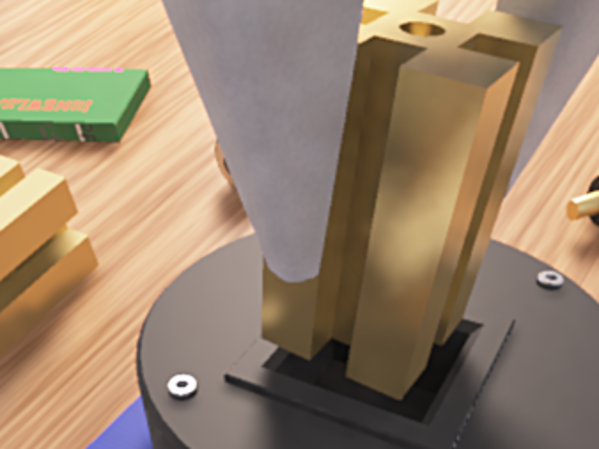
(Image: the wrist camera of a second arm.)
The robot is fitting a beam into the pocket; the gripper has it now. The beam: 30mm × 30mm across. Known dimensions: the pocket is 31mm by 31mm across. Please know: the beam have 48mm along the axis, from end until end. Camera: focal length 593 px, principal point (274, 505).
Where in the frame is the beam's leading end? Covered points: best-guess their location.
(364, 327)
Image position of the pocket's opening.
(376, 344)
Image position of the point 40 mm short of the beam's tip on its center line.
(408, 98)
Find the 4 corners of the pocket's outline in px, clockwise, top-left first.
(339, 287), (473, 326), (422, 416), (273, 364)
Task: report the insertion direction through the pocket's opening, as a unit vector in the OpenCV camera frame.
[0.00, 0.62, 0.79]
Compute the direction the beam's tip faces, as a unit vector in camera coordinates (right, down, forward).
[-0.04, 0.60, 0.80]
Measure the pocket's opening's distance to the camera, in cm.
12.7 cm
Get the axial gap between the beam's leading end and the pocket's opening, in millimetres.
3.5 mm
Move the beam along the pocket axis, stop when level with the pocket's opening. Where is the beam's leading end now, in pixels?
(362, 342)
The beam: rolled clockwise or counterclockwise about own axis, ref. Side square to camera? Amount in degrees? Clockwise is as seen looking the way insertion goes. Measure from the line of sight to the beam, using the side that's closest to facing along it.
clockwise, 21°
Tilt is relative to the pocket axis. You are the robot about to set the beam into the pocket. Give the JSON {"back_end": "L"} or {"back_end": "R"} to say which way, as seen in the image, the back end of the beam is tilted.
{"back_end": "R"}
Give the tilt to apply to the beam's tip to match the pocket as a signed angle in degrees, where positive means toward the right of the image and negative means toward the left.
+3°
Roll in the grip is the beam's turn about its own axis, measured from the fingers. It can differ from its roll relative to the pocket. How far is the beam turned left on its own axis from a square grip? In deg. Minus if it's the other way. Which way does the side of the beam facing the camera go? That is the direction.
-22
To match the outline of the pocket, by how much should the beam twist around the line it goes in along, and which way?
Anticlockwise, 4°.
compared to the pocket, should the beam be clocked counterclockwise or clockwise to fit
counterclockwise
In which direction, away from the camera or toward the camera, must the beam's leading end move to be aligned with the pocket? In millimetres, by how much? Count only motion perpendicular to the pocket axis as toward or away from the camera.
toward, 0.3 mm
